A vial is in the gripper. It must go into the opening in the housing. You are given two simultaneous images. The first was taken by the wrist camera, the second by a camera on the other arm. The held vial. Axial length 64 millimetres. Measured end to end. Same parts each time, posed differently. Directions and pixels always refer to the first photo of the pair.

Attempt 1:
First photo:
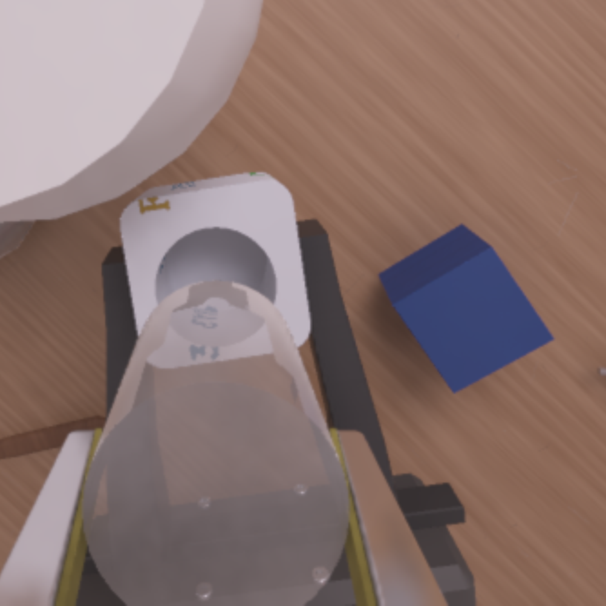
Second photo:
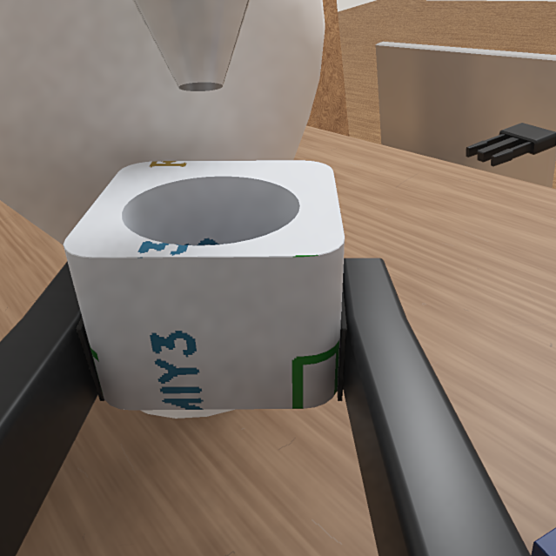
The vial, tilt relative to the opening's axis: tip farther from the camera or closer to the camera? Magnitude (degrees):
0.0°
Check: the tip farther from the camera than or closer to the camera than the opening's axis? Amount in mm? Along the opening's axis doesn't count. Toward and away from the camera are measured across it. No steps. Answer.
0 mm
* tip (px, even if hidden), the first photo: (215, 312)
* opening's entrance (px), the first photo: (215, 287)
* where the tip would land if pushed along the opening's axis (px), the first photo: (215, 287)

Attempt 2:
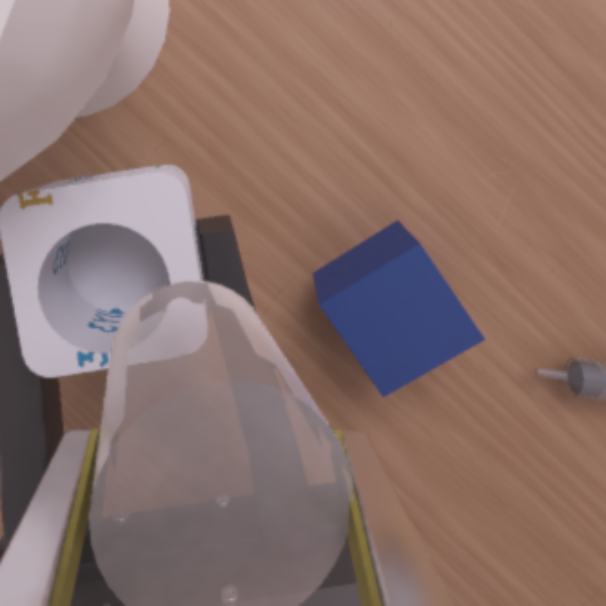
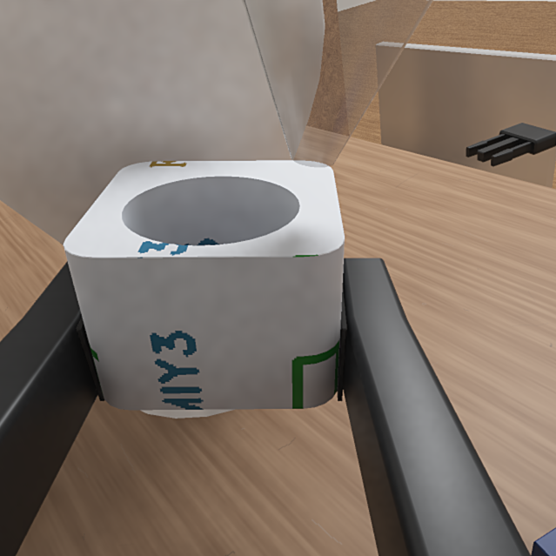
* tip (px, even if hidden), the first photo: (180, 313)
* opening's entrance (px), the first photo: (104, 288)
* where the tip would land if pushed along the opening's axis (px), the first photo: (182, 299)
